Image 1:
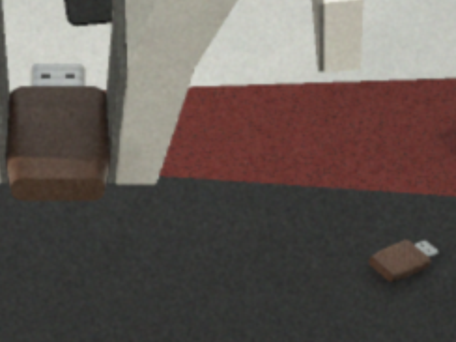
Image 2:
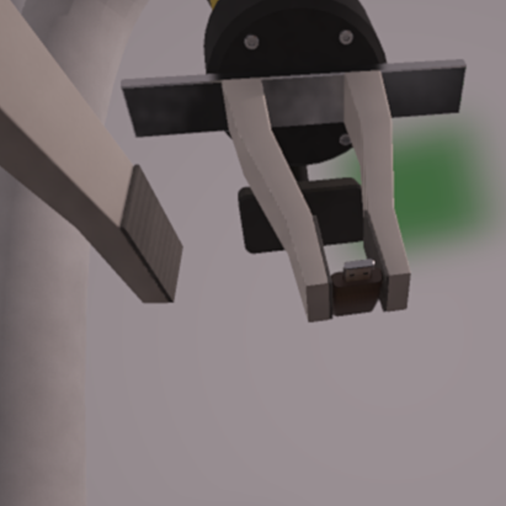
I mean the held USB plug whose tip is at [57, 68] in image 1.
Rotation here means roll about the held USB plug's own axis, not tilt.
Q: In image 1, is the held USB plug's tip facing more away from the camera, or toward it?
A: Away

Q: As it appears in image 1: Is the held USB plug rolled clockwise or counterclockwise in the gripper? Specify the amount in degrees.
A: 0 deg
